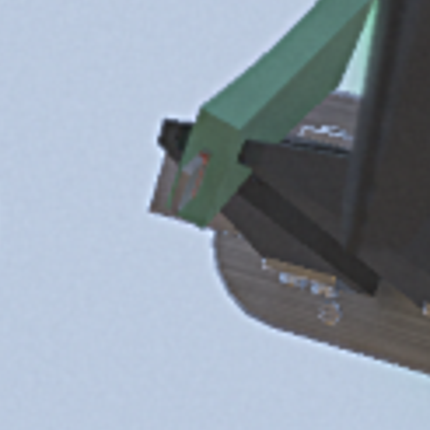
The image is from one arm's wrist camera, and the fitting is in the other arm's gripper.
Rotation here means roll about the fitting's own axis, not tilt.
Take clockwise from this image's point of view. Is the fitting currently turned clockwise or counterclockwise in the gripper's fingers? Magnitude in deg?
Clockwise, 19°
